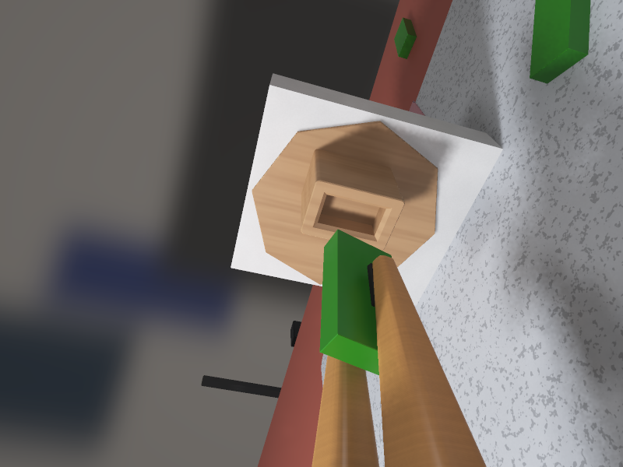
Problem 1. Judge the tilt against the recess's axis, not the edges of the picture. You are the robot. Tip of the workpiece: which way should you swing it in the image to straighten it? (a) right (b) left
b
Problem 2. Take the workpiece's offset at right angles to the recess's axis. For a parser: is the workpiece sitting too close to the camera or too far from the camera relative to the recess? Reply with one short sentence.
It is too close to the camera.
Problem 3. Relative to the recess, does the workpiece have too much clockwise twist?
Yes.
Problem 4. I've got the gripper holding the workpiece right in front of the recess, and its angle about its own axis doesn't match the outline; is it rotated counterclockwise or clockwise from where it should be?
It's rotated 14° clockwise from where it should be.
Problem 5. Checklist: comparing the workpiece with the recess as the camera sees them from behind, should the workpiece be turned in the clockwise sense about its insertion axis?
No
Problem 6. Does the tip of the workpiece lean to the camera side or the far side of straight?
It leans to the camera side, by 4°.
